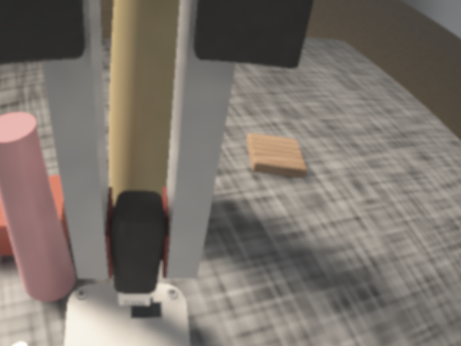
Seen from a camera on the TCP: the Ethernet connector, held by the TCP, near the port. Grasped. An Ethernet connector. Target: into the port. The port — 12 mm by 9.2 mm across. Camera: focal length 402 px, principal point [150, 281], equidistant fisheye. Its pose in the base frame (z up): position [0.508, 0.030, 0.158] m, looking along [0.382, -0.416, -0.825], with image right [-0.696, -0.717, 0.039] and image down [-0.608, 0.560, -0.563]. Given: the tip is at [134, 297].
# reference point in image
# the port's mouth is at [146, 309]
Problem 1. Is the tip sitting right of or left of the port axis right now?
Left
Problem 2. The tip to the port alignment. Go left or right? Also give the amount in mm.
Right, 5 mm
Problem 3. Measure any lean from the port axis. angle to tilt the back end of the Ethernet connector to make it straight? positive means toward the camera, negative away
-3°
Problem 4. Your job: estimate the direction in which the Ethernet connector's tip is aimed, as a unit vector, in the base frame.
[0.06, -0.02, -1.00]
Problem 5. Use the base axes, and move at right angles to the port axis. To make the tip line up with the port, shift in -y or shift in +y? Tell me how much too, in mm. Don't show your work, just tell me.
-y, 4 mm
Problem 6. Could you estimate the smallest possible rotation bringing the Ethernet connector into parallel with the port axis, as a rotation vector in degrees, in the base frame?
[1, 3, 0]
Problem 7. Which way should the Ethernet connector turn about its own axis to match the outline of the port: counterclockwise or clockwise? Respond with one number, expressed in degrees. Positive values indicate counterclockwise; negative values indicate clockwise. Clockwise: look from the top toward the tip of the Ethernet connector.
+1
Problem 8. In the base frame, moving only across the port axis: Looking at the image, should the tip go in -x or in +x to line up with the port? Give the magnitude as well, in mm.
-x, 3 mm
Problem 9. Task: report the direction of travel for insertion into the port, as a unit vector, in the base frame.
[0.00, 0.00, -1.00]
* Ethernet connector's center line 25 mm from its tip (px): [136, 261]
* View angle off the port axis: 30 degrees
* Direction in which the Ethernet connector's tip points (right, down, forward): [-0.06, 0.51, 0.86]
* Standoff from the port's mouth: 9 mm
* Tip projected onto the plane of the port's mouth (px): [134, 309]
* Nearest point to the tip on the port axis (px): [147, 298]
